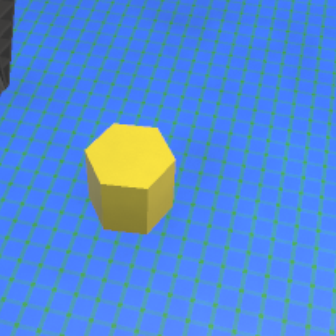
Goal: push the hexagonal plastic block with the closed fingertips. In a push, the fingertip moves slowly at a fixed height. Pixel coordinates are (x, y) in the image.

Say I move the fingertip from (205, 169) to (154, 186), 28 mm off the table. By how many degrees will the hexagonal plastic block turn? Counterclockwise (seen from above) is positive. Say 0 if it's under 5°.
-28
